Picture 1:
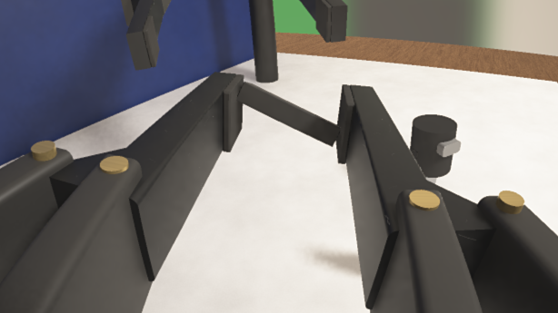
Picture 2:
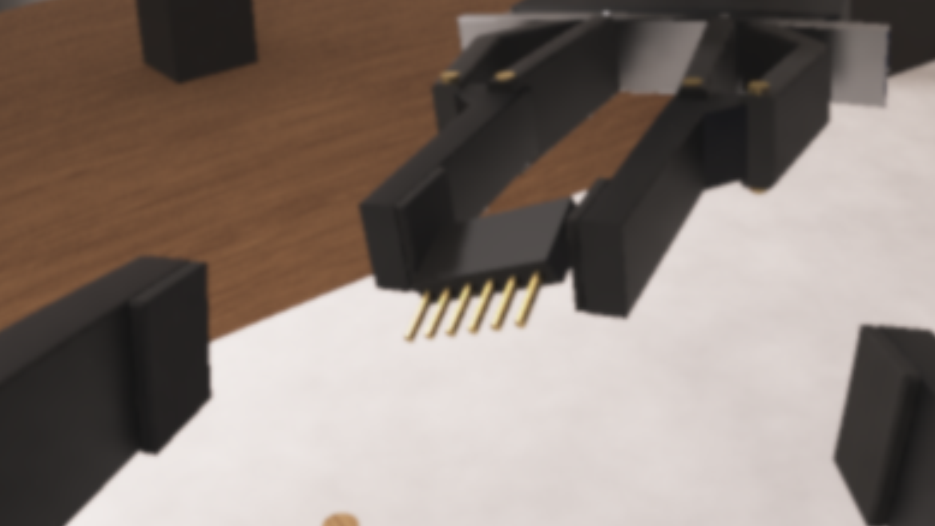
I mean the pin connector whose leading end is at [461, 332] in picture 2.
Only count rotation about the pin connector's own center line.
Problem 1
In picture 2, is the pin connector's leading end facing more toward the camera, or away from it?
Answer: toward

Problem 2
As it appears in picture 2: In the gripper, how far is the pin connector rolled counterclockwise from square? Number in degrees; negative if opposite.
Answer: 20

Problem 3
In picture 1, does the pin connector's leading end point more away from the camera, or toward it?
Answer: away

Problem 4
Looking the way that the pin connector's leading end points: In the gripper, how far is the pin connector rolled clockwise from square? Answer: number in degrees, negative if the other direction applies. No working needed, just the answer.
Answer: 20
